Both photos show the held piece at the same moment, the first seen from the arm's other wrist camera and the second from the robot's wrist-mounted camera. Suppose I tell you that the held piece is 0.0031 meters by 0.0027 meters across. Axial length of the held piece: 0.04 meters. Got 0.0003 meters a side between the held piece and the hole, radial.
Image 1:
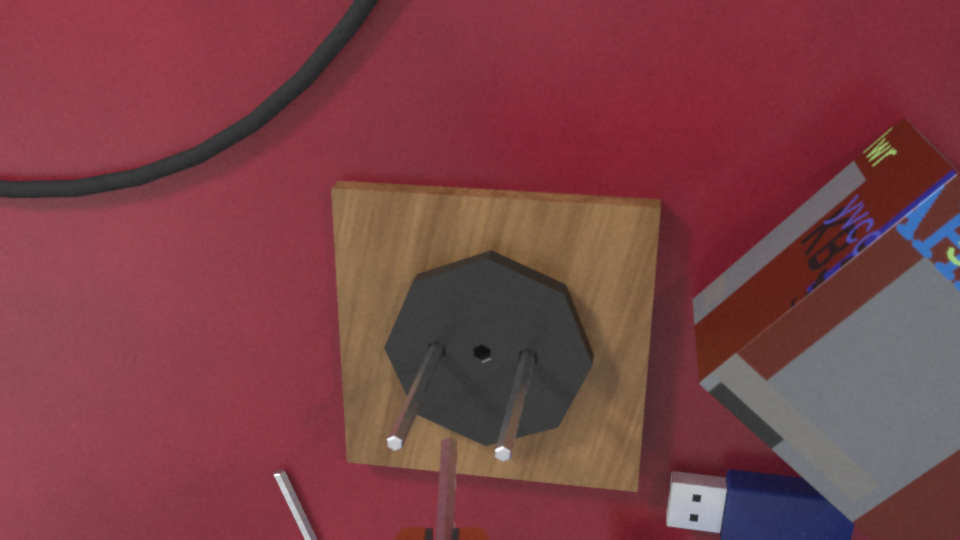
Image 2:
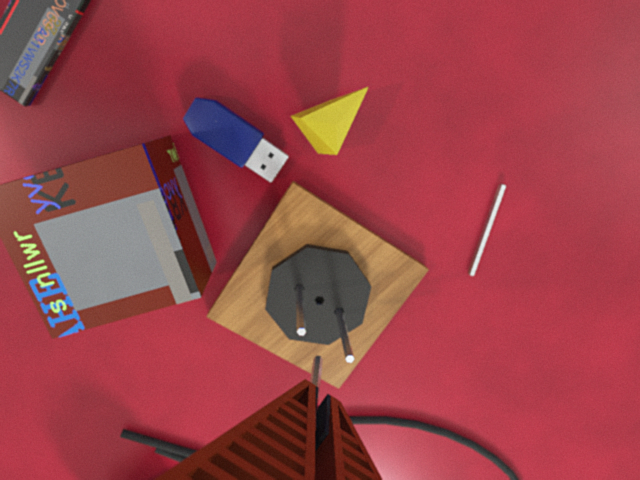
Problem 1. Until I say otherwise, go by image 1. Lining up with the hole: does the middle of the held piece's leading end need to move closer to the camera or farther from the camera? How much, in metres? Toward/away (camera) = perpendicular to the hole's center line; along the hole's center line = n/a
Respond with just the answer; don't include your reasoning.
0.004 m farther

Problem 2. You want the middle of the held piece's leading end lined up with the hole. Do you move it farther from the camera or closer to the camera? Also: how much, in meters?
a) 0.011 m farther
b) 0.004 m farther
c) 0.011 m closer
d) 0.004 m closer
b

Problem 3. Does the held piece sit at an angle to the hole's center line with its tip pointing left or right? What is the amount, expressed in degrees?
10 deg left

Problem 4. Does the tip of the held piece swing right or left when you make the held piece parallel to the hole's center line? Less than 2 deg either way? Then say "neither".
Right

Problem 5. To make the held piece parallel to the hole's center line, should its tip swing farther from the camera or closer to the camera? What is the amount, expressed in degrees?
0 deg
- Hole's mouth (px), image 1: (482, 353)
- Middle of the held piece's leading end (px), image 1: (449, 443)
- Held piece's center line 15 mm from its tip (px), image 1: (446, 501)
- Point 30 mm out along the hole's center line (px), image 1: (455, 430)
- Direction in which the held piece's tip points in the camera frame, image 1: [0.00, -0.45, 0.89]
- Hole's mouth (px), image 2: (319, 300)
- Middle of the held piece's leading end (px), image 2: (318, 359)
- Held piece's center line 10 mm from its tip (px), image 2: (316, 372)
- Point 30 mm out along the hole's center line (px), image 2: (324, 336)
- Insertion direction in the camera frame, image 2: [-0.06, -0.29, 0.95]
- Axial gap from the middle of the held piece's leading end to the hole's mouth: 0.040 m
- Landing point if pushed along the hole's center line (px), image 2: (312, 306)
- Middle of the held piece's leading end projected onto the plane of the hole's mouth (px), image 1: (486, 338)
